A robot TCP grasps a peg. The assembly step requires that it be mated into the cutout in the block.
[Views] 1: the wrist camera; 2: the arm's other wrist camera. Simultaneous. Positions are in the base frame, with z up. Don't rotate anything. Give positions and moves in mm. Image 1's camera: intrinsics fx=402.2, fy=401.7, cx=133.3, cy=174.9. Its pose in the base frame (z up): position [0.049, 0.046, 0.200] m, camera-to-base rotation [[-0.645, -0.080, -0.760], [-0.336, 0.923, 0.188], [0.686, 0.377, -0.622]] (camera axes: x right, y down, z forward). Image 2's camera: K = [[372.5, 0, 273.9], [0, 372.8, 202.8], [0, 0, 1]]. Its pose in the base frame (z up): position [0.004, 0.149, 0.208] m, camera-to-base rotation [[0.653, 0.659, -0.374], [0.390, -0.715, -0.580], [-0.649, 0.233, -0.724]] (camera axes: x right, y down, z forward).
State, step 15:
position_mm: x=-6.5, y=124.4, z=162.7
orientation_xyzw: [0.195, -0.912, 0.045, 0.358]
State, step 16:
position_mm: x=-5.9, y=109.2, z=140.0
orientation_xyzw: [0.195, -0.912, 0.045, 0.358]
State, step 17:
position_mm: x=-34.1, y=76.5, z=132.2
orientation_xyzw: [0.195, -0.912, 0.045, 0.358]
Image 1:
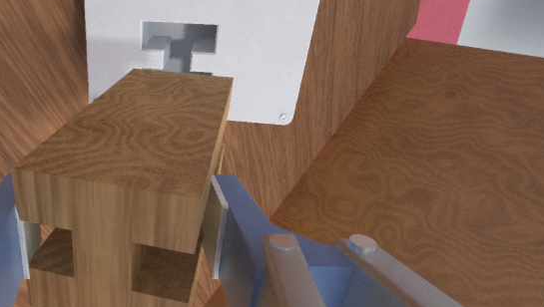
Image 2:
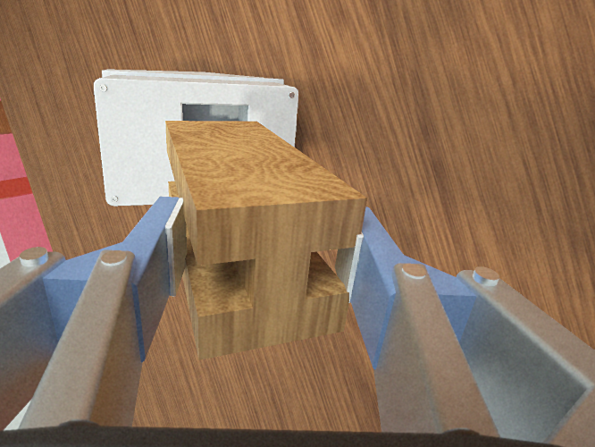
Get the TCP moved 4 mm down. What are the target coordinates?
x=-34.1, y=76.5, z=128.2
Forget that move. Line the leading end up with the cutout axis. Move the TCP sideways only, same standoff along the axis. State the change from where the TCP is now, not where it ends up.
x=6.8, y=-0.5, z=-8.4
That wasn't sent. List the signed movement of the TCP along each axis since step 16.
x=-28.2, y=-32.7, z=-7.8
